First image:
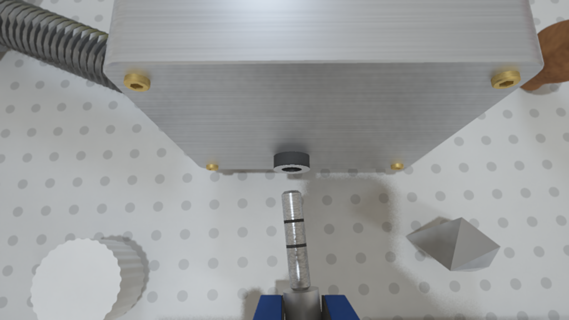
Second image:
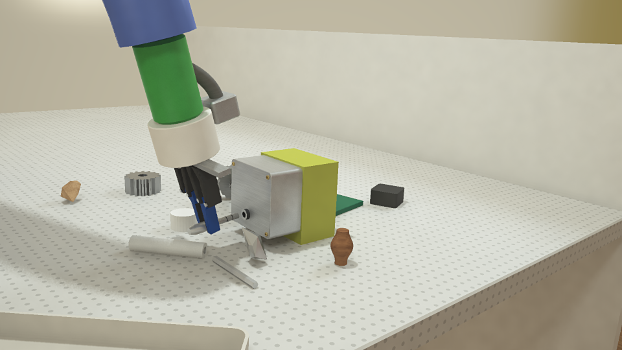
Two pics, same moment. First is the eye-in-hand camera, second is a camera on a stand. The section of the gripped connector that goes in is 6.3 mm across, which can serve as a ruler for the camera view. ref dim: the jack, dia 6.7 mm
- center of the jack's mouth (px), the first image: [291, 169]
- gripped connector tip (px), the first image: [290, 191]
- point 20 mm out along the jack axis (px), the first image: [292, 231]
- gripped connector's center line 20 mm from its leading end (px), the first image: [297, 255]
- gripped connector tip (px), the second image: [238, 215]
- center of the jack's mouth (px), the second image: [243, 214]
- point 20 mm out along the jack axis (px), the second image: [228, 217]
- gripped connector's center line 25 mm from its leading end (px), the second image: [219, 221]
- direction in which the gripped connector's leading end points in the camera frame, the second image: [0.71, -0.22, 0.67]
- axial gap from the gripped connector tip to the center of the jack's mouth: 7.3 mm
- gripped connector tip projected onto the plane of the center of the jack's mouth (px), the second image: [243, 214]
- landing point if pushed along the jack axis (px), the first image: [290, 169]
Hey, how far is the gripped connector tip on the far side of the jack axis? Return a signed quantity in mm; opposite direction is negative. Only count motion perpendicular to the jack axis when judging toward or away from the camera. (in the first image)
-0.6
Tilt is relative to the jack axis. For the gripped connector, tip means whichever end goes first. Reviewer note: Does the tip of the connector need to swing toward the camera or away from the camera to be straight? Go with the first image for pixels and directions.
The tip needs to swing 4° away from the camera.
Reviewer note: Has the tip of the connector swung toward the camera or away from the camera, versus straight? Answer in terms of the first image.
The tip has swung 4° toward the camera.
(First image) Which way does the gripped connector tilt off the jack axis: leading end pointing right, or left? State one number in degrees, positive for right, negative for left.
-5
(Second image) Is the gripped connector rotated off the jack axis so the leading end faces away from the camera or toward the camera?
away
